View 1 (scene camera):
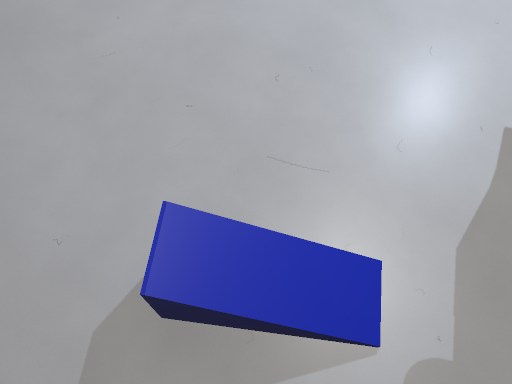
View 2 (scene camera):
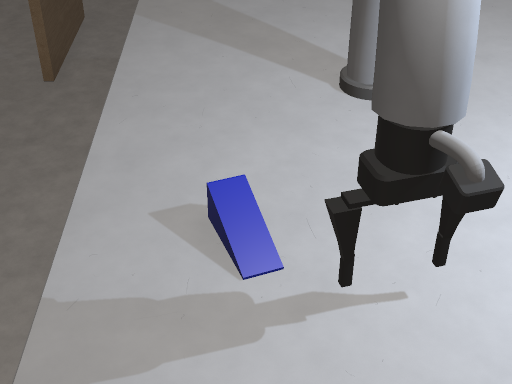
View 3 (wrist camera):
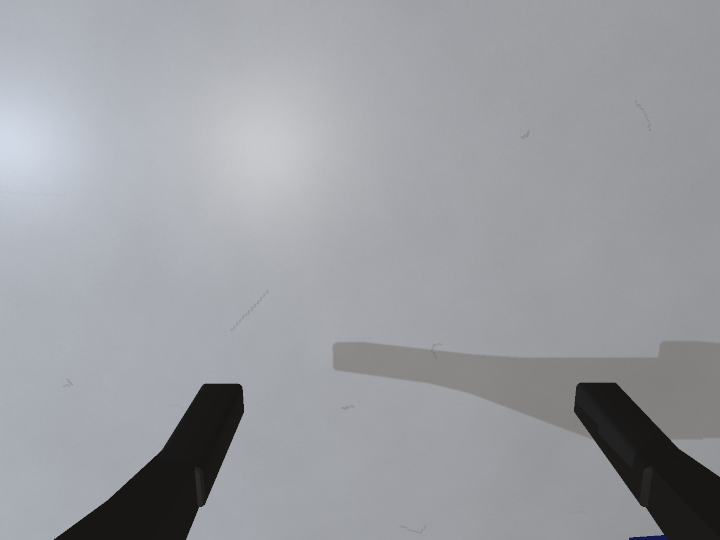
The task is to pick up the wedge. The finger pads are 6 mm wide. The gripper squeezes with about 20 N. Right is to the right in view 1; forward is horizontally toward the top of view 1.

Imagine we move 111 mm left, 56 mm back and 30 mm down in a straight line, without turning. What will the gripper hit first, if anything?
The wedge
